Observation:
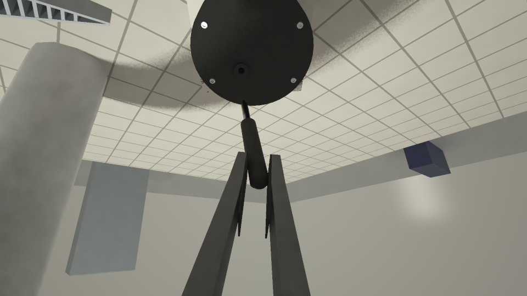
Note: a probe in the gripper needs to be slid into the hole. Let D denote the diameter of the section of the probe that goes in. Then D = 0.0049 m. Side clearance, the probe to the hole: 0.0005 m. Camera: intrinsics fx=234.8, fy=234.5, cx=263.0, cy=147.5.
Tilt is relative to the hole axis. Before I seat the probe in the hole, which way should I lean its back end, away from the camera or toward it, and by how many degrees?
Away from the camera, by 2 degrees.
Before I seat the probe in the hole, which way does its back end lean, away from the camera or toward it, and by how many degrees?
Toward the camera, by 2 degrees.
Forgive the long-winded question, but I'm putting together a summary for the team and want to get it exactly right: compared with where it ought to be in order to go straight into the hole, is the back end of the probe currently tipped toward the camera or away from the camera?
Toward
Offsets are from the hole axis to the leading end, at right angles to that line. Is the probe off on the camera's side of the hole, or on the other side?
the other side
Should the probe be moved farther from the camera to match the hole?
No
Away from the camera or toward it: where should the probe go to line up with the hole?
Toward it
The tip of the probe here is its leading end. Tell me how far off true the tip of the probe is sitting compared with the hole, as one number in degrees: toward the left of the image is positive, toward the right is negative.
6°
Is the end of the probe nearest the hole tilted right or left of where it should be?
left
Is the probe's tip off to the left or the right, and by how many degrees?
The left, 6°
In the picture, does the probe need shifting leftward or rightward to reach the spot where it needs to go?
It needs shifting leftward.
